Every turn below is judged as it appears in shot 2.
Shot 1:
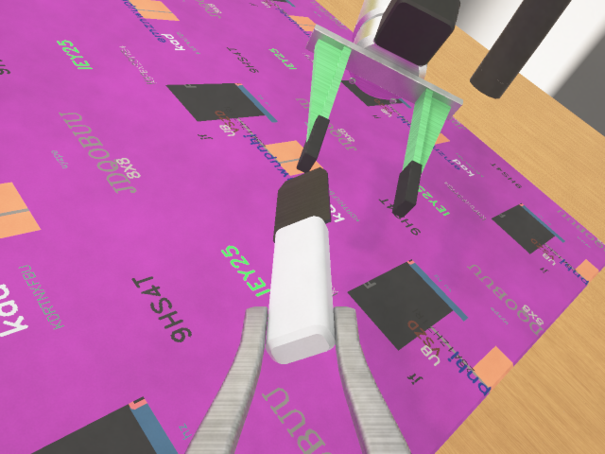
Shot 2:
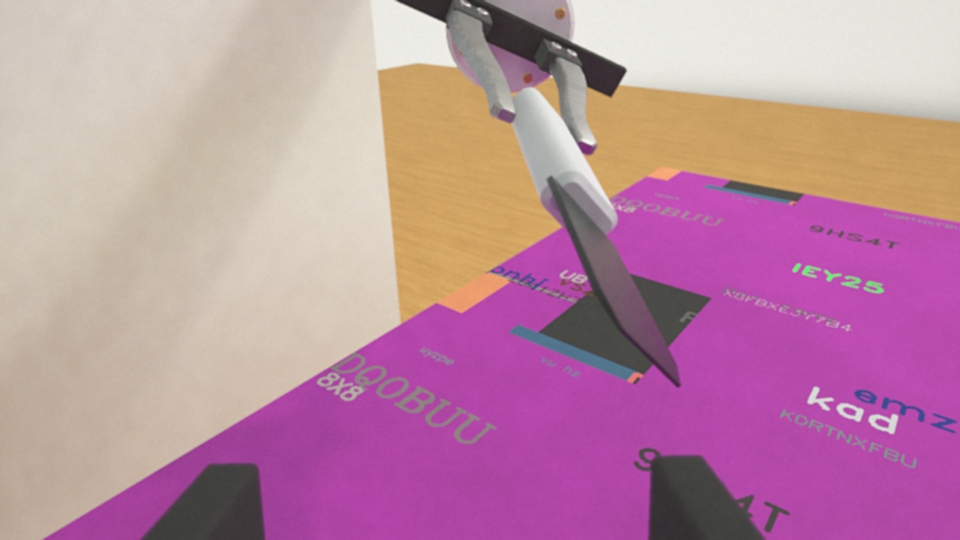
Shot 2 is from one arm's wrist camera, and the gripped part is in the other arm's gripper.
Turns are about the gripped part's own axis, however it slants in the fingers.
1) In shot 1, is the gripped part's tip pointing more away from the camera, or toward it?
Away
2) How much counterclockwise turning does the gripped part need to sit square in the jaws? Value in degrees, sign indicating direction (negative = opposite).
24.6
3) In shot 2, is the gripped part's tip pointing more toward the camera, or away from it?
Toward
